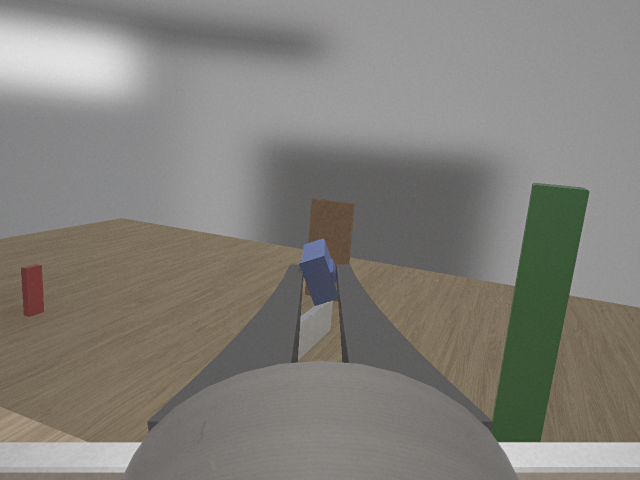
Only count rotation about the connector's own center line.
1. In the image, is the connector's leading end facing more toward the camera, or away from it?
away

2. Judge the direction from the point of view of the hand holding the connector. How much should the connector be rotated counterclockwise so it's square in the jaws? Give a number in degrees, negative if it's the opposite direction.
-19
